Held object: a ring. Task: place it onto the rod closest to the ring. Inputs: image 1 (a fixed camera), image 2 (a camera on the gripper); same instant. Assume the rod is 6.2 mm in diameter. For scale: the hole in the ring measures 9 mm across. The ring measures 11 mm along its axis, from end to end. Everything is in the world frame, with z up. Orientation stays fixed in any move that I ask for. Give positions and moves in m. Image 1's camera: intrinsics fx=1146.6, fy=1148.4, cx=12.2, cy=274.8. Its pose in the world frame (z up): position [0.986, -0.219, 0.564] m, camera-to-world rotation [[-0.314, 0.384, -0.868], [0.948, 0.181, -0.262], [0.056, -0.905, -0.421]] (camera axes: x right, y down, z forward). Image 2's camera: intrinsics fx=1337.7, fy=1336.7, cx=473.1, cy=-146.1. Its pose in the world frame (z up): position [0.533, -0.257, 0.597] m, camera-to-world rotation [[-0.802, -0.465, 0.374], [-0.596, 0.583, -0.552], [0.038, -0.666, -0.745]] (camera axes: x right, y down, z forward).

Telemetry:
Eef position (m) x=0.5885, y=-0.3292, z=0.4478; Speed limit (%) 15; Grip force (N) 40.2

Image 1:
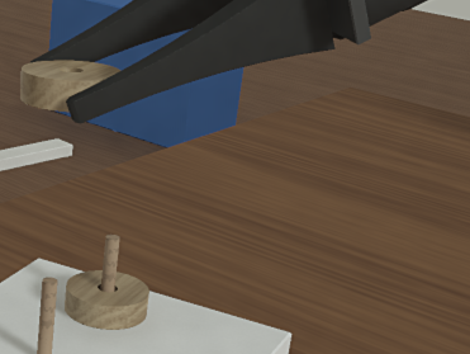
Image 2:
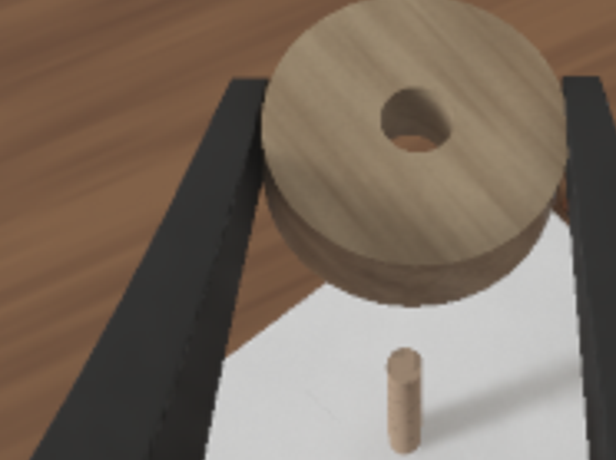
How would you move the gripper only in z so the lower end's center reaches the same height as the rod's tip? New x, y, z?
x=0.5885, y=-0.3292, z=0.3746
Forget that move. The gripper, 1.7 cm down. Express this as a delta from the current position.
x=0.0000, y=0.0000, z=-0.0170
